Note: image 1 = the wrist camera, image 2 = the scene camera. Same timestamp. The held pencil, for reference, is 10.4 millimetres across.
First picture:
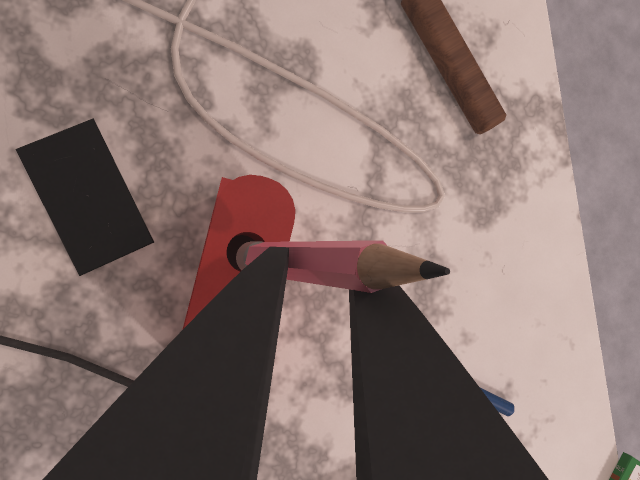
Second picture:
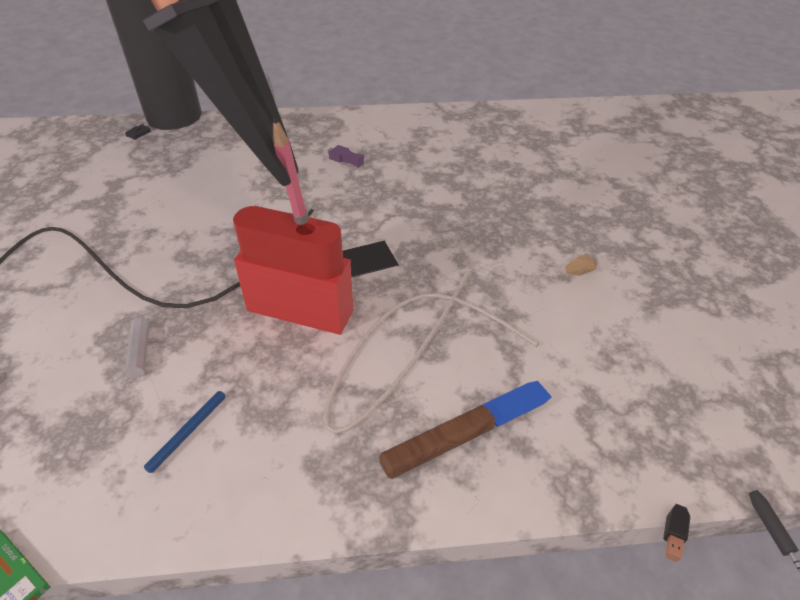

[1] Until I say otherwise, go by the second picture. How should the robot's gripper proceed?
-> Tilt the held pencil's tail end 5° right and 14° to the far side, pivoting on its leading end. Move the held pencil 1.8 mm right. Then push it straight in.
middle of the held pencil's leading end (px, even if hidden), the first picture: x=250, y=257
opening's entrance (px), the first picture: x=247, y=252
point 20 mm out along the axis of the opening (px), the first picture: x=251, y=252
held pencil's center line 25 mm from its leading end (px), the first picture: x=278, y=259
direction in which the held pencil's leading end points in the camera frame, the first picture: [-0.43, 0.00, 0.90]
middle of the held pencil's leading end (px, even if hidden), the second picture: x=301, y=219
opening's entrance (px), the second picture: x=305, y=229
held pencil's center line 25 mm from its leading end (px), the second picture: x=295, y=197
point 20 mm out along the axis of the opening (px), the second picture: x=302, y=207
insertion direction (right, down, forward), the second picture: [-0.01, 0.70, 0.71]
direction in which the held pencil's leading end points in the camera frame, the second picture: [0.02, 0.51, 0.86]
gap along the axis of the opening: 8.8 mm
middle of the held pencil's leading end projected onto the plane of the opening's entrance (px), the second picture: x=303, y=229
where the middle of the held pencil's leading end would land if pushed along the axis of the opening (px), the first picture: x=248, y=257
